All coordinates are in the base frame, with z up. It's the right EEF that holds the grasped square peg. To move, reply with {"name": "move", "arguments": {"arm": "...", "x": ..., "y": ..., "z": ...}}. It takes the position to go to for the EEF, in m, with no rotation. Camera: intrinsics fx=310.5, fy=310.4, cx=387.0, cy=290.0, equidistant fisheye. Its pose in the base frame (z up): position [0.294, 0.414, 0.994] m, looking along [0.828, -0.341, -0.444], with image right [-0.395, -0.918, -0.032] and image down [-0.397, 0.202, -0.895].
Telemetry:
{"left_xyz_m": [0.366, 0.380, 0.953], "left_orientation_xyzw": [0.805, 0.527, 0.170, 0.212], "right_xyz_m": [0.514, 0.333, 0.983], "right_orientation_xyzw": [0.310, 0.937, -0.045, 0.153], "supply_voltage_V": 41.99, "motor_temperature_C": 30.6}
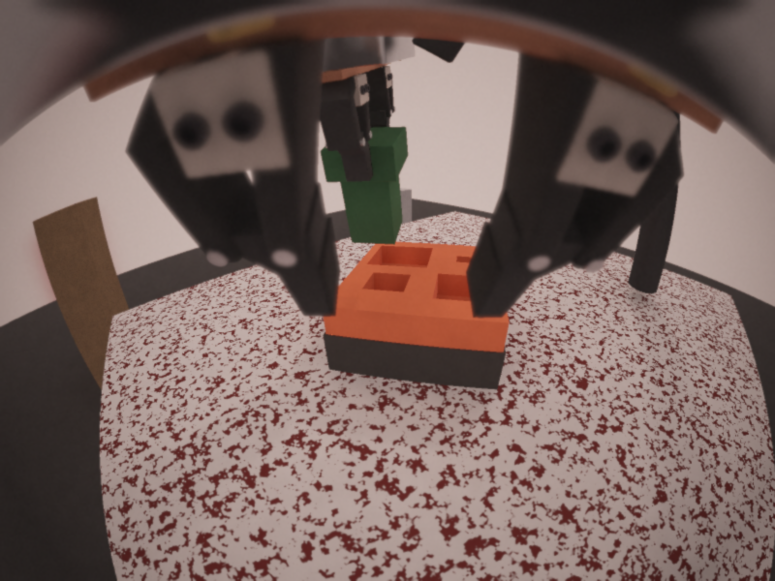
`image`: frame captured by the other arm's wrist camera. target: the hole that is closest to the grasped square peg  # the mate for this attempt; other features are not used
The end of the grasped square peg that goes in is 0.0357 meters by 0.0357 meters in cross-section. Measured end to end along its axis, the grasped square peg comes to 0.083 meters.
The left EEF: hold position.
{"name": "move", "arguments": {"arm": "left", "x": 0.366, "y": 0.380, "z": 0.953}}
